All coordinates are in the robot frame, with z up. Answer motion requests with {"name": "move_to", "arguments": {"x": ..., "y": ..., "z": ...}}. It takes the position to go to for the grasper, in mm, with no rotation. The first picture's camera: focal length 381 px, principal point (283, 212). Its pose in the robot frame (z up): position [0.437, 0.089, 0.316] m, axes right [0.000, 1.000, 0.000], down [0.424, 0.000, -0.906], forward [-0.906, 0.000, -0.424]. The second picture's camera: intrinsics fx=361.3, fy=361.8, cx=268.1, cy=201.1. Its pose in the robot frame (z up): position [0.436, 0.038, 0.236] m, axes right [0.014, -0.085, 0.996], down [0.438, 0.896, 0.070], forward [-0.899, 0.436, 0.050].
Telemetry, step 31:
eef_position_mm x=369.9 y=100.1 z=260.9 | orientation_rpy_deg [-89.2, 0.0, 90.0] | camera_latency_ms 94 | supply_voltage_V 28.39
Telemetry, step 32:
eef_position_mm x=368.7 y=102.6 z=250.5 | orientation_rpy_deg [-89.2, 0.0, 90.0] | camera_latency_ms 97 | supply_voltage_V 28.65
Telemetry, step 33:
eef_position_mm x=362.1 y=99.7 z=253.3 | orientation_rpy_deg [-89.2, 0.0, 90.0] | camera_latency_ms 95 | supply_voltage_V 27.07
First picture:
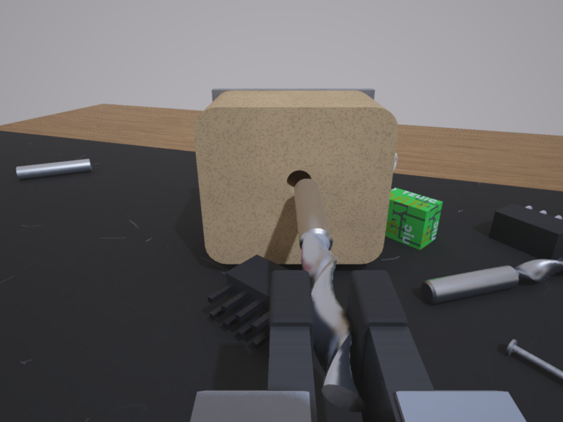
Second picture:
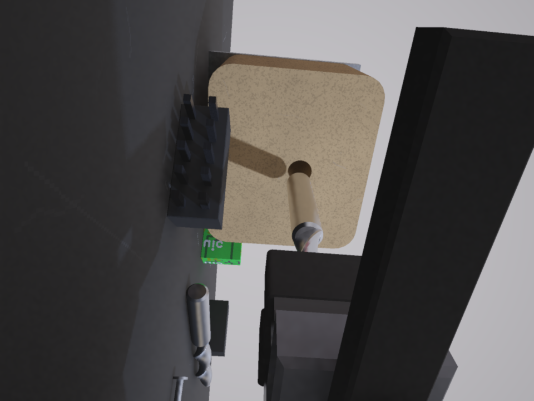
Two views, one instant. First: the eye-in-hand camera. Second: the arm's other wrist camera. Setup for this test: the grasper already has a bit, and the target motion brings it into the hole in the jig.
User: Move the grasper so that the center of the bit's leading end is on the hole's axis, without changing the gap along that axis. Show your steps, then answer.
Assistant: Now at x=362.1 y=99.7 z=253.3
Move by x=0.0 y=-2.7 z=0.8
x: 362.1 + 0.0 = 362.1
y: 99.7 - 2.7 = 97.0
z: 253.3 + 0.8 = 254.1
Final answer: {"name": "move_to", "arguments": {"x": 362.1, "y": 97.0, "z": 254.1}}

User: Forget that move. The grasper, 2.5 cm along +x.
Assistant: {"name": "move_to", "arguments": {"x": 387.1, "y": 99.7, "z": 253.3}}
